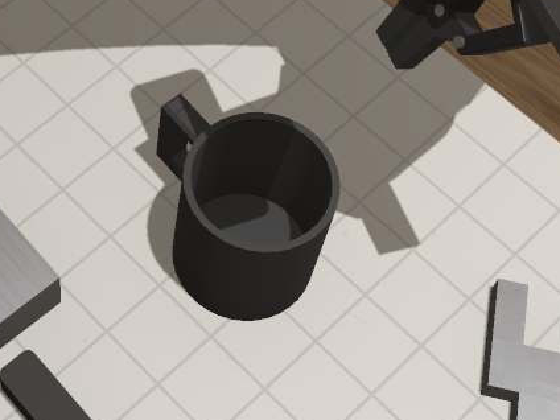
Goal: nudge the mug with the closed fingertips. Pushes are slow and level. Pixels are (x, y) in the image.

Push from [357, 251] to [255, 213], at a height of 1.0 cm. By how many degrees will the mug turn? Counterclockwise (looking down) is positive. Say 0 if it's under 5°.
23
